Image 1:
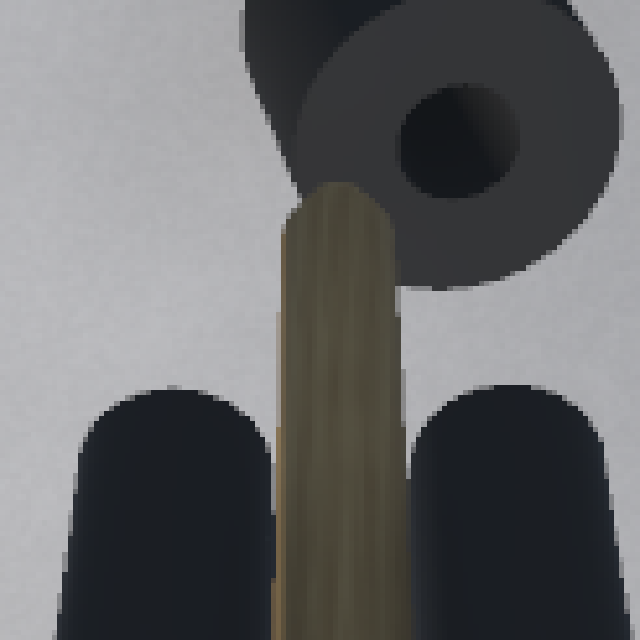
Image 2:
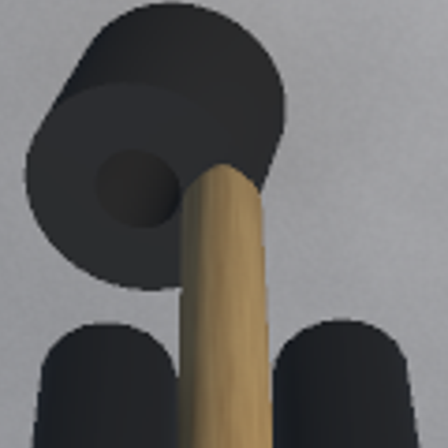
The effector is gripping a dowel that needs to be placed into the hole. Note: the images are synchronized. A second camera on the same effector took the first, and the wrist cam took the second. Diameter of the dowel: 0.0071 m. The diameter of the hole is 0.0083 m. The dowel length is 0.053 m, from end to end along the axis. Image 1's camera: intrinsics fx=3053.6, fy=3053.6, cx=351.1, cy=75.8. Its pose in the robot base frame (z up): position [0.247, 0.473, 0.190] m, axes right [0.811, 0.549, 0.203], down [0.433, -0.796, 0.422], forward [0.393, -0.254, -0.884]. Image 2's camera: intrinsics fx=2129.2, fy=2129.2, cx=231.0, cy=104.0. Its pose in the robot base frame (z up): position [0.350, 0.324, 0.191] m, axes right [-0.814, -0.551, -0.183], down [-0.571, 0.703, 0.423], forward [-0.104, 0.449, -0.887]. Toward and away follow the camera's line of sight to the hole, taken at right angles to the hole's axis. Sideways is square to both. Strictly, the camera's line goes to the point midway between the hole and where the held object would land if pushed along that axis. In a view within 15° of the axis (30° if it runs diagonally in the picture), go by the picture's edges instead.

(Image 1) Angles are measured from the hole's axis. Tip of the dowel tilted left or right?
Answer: Right
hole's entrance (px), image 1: [459, 142]
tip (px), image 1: [338, 208]
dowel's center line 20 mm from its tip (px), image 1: [340, 371]
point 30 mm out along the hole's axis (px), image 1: [584, 379]
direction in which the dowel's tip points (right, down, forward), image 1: [-0.01, -0.43, 0.90]
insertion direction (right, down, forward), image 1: [-0.20, -0.42, 0.88]
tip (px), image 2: [221, 184]
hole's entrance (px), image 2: [137, 189]
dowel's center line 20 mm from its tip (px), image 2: [223, 296]
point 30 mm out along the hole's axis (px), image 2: [55, 359]
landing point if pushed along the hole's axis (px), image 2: [227, 171]
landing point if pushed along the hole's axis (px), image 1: [330, 190]

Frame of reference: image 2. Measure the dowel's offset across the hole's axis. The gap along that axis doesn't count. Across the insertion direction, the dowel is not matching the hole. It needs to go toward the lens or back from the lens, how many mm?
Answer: Back from the lens, 5.6 mm.

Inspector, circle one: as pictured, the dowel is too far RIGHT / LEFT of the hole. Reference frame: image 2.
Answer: Right
